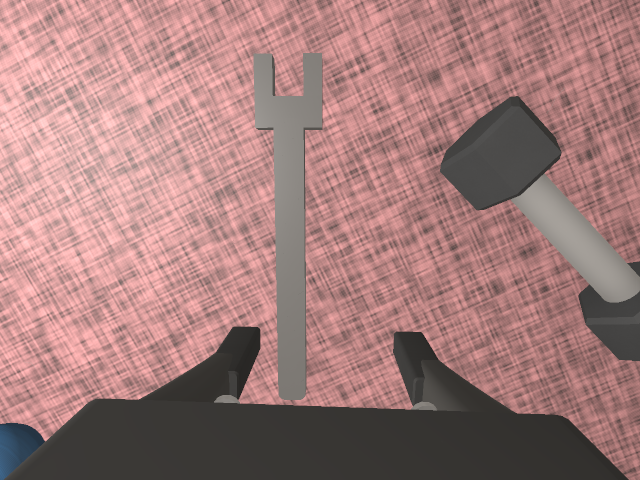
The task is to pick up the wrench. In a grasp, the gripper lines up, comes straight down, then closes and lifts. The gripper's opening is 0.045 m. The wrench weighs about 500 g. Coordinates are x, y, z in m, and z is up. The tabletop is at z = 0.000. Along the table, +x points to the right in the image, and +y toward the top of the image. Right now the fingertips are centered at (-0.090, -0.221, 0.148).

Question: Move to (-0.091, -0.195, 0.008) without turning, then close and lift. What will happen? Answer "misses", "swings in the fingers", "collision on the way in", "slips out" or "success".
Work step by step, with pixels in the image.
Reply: Open fingertips: (294, 220) and (359, 221)
Their height above the table: 0.008 m
Way in: a finger hits the wrench at (292, 215).
Answer: collision on the way in

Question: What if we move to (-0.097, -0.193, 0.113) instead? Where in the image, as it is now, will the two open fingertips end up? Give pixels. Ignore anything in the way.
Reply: (256, 241) and (363, 244)

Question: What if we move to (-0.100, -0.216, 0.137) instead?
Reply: (237, 312) and (360, 316)
